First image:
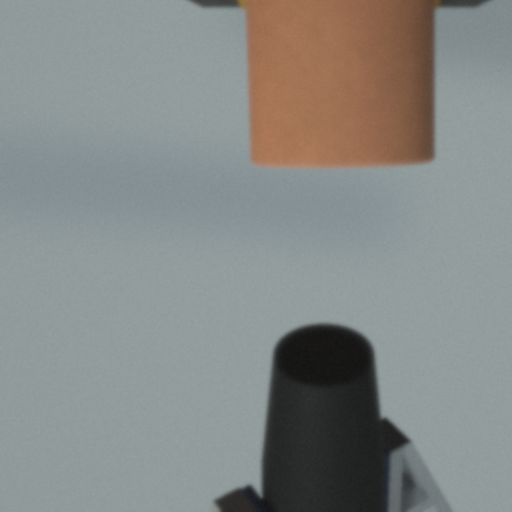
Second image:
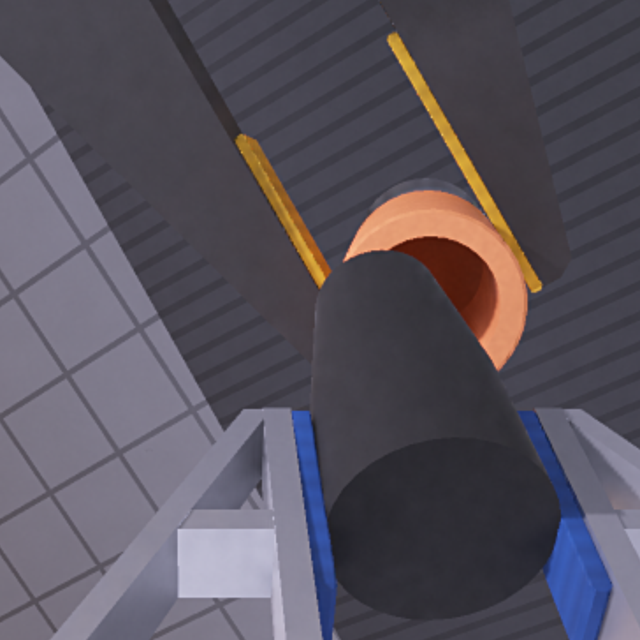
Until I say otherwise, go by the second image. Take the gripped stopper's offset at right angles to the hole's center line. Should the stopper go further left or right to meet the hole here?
right

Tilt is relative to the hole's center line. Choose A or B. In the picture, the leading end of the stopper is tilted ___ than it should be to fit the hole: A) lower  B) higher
B

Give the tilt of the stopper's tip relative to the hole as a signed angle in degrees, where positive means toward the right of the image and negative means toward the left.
-10°

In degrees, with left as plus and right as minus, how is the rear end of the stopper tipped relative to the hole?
-10°

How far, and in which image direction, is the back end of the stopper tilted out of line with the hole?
10° to the right

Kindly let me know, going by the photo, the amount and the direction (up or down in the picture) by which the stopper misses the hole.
Up, 3.4 mm
